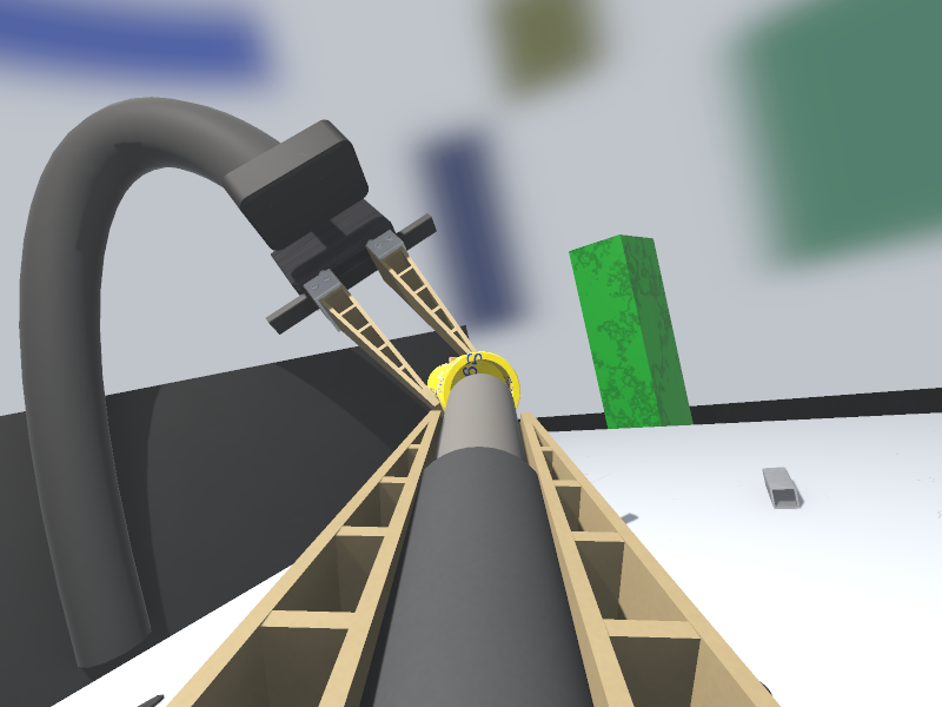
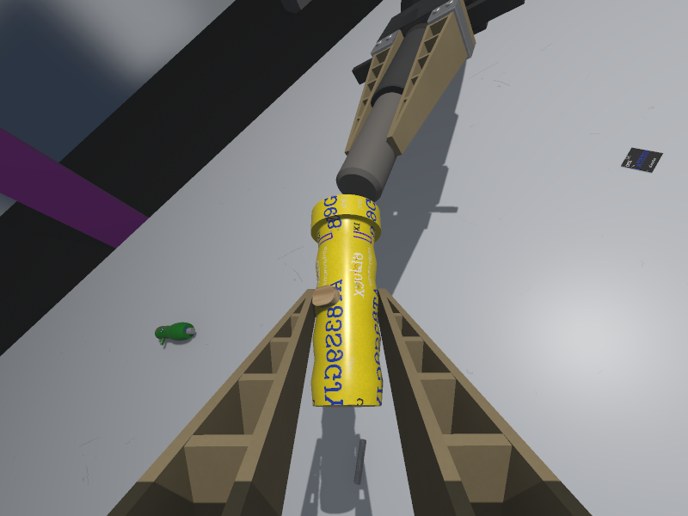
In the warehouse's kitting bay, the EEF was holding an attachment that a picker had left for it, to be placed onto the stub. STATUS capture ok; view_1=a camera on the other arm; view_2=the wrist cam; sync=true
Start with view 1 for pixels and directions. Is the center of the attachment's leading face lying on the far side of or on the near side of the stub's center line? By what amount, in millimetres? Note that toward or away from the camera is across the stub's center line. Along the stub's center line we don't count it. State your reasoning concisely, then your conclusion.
View 1: leading end at (482, 391), stub at (480, 403)
View 2: leading end at (345, 214), stub at (357, 189)
Let g be the gap along the axis, d the offset away from view 1's camera, and s the offset to the right in view 1
s ≈ 0.5 mm
In view 1 it looks 4.4 mm out along the axis: 0.34 g - 0.94 d = 4.4
In view 2 it looks 11.9 mm out along the axis: 0.76 g + 0.42 d + 0.5 s = 11.9
Solving: g = 14.9 mm, d = 0.7 mm
Final answer: Far side, 0.7 mm

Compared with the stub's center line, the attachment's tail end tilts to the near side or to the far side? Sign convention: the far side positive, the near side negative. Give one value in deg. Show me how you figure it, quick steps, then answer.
Leading end at (482, 391)
50 mm back along its center line: (457, 387)
If it were straight, that would be at (482, 359)
The difference has a component of 26.9 px to the far side
At about 2.0 px/mm, that's 26.9 / 2.0 = 13.4 mm
Its tail end leans asin(13.4 / 50) = 16° that way, so its leading end points to the near side
Final answer: +16

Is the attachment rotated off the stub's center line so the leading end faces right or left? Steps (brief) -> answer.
Leading end at (482, 391)
50 mm back along its center line: (457, 387)
If it were straight, that would be at (482, 359)
The difference has a component of 24.7 px left
At about 2.07 px/mm, that's 24.7 / 2.07 = 11.9 mm
Its tail end leans asin(11.9 / 50) = 14° that way, so its leading end points right
Final answer: Right
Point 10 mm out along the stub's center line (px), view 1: (480, 394)
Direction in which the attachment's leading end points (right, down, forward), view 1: [0.21, -0.05, -0.98]
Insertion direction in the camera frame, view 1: [-0.03, 0.23, -0.97]
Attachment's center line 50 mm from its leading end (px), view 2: (346, 327)
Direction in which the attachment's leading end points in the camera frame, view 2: [0.00, -0.90, 0.44]
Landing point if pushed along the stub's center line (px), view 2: (357, 190)
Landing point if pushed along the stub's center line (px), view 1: (482, 405)

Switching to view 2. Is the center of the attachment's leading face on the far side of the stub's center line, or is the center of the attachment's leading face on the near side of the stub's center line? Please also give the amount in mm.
Far side, 0.8 mm

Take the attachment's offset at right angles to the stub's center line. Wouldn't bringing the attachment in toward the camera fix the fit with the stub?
Yes
